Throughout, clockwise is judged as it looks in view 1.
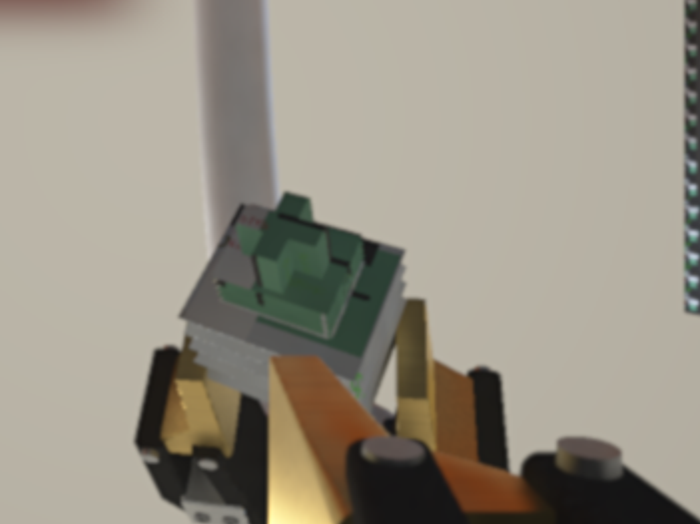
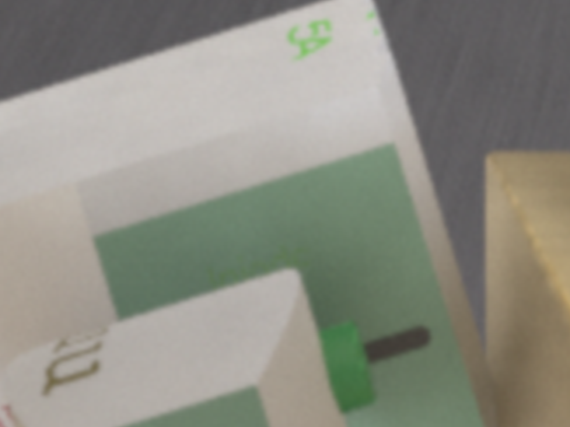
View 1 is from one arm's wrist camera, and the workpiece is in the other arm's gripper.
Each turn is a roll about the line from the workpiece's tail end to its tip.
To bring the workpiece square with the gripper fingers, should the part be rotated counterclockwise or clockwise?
Counterclockwise
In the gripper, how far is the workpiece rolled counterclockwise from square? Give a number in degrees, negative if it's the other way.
-17
